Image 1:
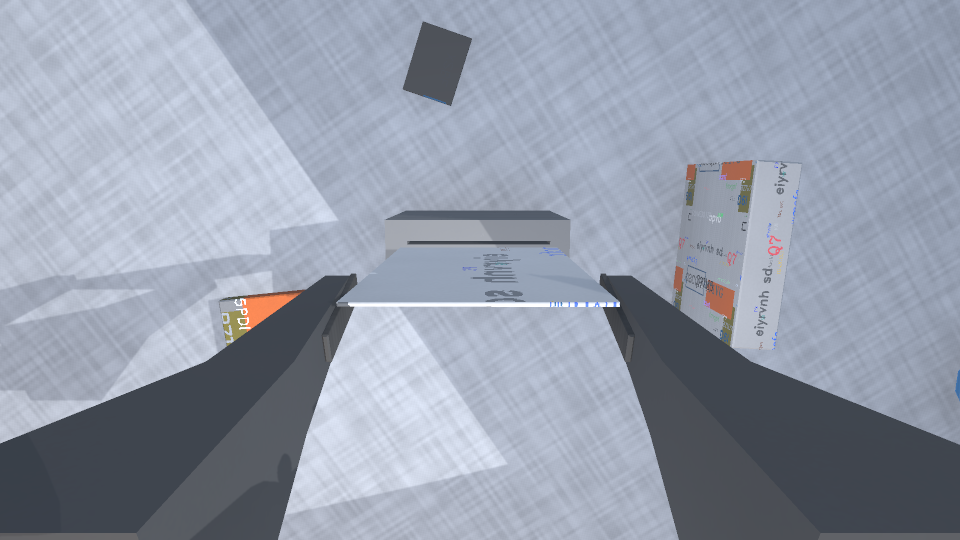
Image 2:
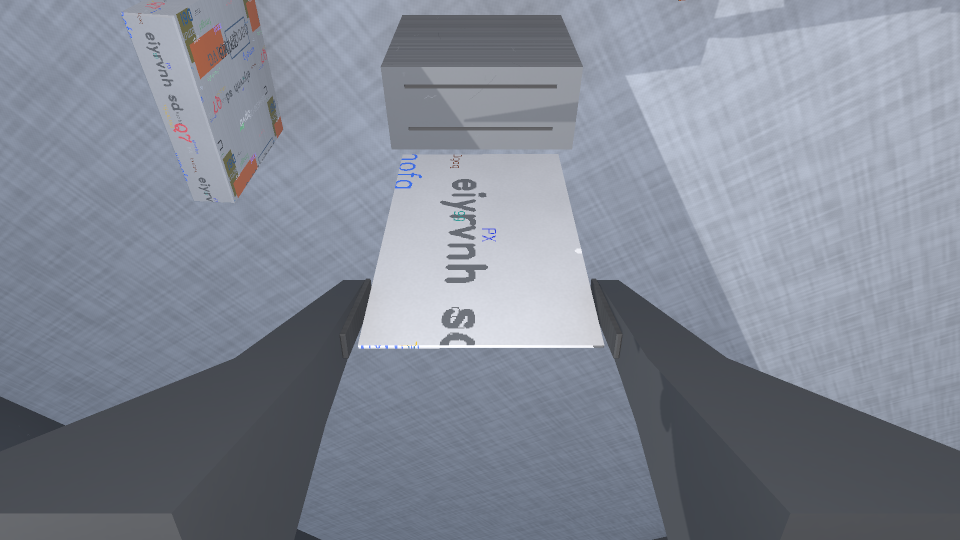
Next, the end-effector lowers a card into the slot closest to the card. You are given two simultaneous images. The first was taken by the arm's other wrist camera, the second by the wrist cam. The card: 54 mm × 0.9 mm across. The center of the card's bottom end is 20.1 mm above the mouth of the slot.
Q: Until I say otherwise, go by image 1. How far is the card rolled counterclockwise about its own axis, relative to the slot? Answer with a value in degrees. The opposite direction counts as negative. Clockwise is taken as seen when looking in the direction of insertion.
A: 0
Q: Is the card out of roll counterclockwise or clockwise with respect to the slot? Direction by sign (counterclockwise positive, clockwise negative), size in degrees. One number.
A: 0
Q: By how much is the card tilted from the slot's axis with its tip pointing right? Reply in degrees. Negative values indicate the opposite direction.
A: 0
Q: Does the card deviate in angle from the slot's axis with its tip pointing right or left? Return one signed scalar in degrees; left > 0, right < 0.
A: 0
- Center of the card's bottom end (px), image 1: (478, 248)
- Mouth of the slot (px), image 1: (478, 242)
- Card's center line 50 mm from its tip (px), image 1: (478, 272)
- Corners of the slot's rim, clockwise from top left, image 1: (409, 240), (547, 240), (547, 244), (409, 244)
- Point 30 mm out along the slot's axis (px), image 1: (478, 253)
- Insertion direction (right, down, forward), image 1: [0.00, -0.16, 0.99]
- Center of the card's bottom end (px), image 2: (480, 155)
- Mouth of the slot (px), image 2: (480, 128)
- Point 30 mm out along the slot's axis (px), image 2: (480, 169)
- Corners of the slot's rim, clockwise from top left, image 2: (410, 126), (550, 126), (550, 130), (411, 130)
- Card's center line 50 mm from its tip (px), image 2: (480, 244)
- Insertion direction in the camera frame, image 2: [0.00, -0.67, 0.74]
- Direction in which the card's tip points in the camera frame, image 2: [0.00, -0.67, 0.74]
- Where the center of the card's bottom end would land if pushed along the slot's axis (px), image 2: (480, 129)
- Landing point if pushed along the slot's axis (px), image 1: (478, 242)
